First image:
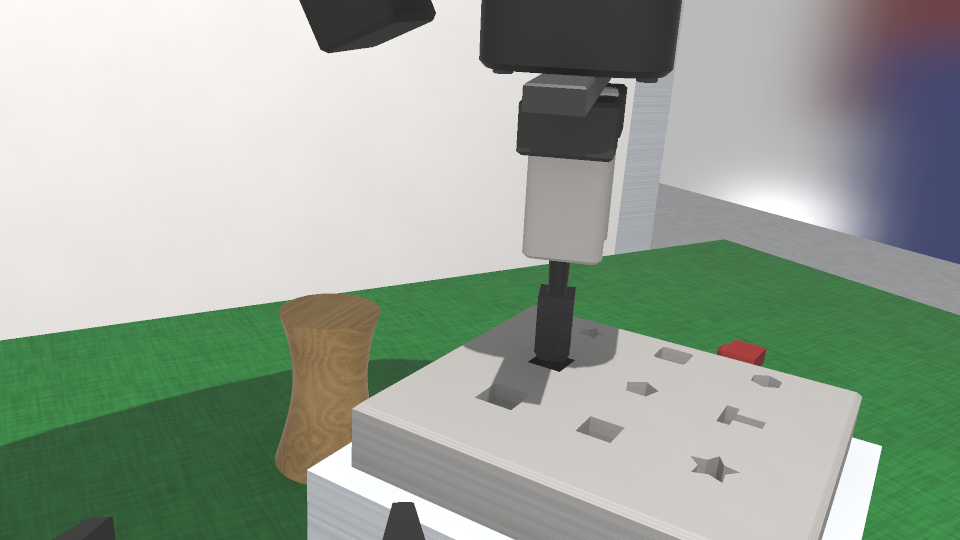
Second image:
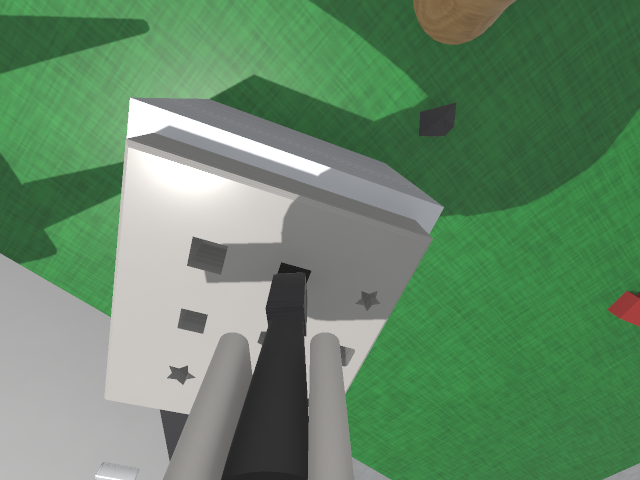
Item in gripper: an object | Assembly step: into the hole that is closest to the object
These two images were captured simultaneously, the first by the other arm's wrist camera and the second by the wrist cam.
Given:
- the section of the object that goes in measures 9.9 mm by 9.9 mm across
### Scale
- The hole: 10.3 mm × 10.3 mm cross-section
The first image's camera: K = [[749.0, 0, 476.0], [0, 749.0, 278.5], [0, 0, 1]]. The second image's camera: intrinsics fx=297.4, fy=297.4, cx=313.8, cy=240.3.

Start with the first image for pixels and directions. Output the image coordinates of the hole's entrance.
(551, 361)
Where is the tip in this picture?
(552, 355)
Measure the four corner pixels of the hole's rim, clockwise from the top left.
(527, 362), (543, 350), (575, 360), (559, 372)
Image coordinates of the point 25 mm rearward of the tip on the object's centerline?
(558, 274)
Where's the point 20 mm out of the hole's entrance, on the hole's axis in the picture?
(558, 296)
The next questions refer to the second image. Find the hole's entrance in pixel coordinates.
(291, 279)
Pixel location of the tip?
(291, 281)
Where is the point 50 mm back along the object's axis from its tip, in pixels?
(271, 438)
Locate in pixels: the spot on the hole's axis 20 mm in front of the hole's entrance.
(289, 319)
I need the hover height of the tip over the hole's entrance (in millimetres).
2 mm
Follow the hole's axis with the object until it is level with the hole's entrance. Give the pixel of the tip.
(291, 279)
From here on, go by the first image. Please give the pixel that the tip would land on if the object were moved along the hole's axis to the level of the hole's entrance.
(551, 361)
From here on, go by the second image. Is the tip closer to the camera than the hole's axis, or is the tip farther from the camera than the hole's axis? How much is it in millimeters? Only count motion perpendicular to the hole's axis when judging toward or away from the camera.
0 mm
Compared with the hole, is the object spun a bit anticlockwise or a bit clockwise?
anticlockwise
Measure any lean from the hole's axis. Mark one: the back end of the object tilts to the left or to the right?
left
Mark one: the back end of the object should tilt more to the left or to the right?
right
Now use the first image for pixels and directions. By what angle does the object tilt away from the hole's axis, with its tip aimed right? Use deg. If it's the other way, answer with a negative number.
1
